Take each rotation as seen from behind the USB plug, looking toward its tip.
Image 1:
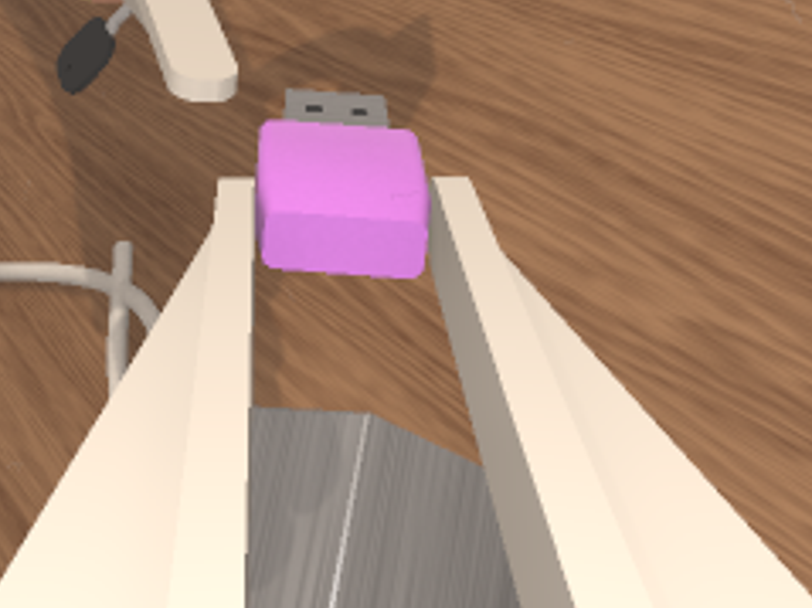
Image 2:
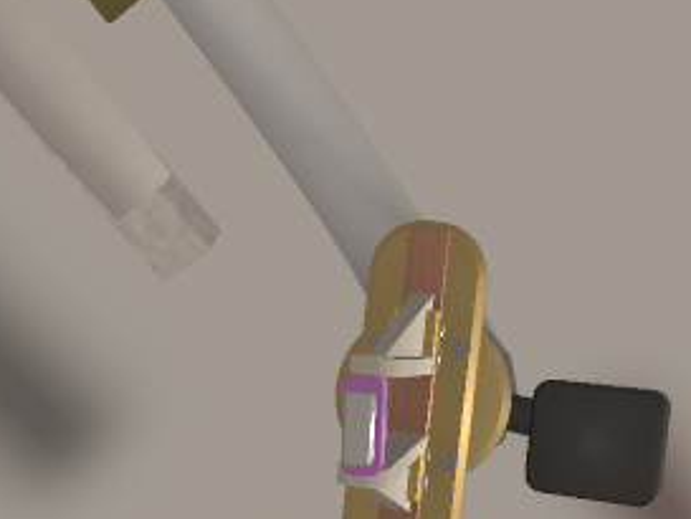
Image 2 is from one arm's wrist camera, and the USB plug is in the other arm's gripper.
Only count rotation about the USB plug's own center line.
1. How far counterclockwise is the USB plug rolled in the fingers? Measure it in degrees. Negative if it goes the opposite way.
-5

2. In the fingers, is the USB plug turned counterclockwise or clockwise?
Clockwise
